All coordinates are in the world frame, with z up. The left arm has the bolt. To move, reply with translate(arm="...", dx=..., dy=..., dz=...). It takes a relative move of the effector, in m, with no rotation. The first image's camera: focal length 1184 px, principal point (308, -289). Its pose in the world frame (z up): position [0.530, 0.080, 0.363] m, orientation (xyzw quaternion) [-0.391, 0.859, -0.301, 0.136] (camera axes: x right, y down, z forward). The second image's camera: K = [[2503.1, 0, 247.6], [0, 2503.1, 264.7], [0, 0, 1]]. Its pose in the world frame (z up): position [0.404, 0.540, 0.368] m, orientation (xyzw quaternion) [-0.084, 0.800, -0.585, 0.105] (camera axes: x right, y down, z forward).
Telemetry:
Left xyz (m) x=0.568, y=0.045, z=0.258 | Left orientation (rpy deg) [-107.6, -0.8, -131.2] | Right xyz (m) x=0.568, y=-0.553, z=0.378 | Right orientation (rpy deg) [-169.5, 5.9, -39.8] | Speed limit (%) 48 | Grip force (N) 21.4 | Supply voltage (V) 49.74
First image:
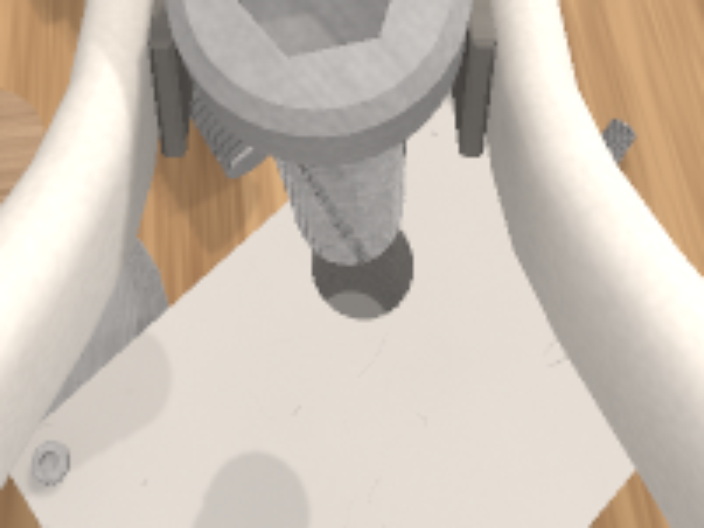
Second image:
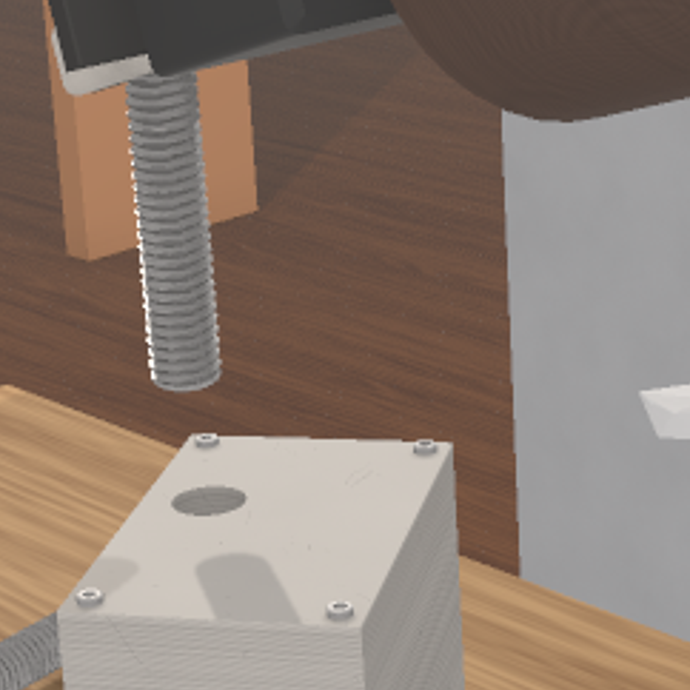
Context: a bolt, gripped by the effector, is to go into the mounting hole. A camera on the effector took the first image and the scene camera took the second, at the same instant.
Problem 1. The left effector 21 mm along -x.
translate(arm="left", dx=-0.021, dy=0.000, dz=0.000)
